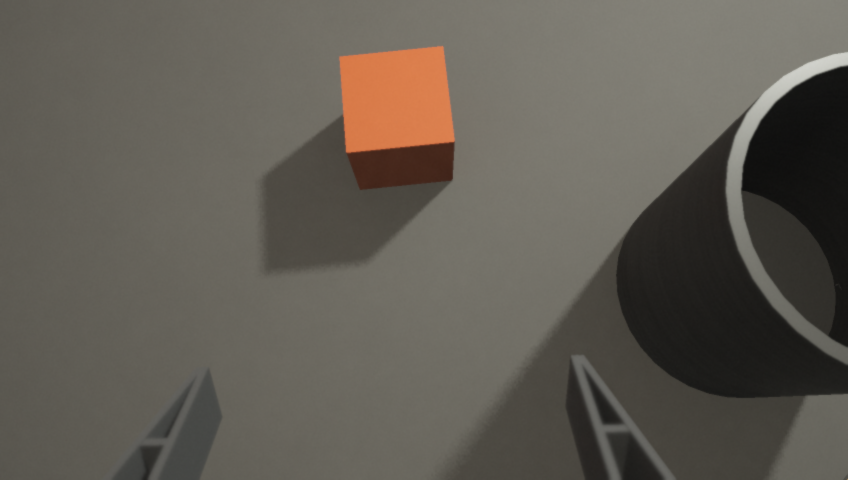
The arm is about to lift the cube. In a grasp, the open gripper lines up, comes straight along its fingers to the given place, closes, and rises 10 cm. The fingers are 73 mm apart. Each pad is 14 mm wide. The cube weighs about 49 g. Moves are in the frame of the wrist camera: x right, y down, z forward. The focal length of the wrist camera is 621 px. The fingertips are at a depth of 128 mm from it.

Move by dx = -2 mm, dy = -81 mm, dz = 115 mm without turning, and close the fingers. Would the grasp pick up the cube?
Yes

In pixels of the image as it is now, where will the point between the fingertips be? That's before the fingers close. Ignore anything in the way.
(401, 110)

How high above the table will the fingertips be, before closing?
16 mm

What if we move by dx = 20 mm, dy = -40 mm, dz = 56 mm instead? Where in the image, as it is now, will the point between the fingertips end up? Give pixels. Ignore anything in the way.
(467, 206)

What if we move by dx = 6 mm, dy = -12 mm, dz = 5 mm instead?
(420, 326)
